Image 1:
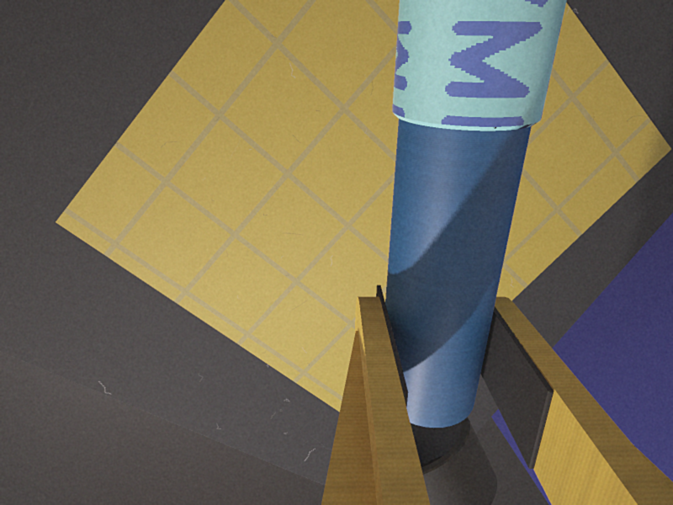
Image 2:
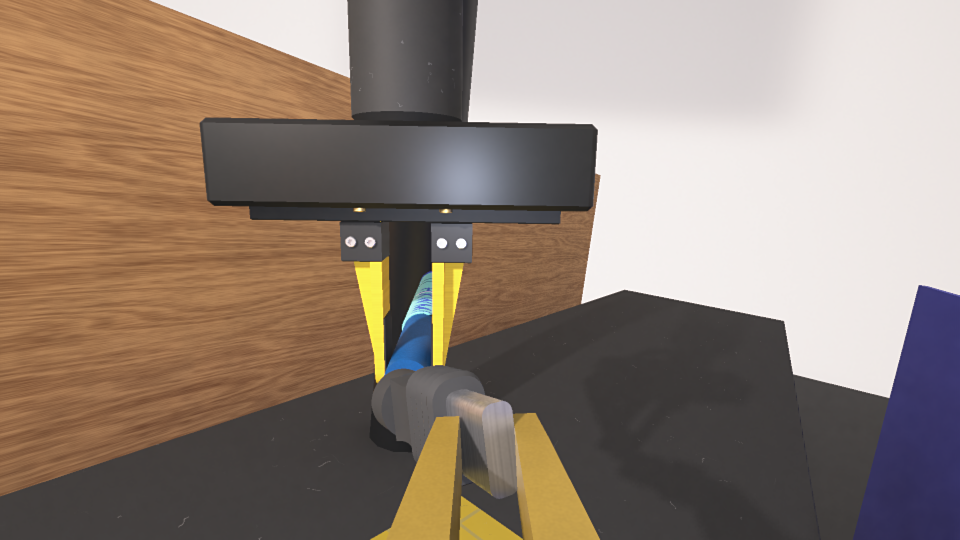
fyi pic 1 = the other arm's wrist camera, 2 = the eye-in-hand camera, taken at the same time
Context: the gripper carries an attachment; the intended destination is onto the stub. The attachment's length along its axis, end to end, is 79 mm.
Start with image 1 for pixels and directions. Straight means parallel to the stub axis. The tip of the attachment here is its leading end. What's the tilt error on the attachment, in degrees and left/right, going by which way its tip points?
31.7° left
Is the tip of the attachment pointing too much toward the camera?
No
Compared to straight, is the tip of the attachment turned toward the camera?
No
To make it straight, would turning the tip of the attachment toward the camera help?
Yes
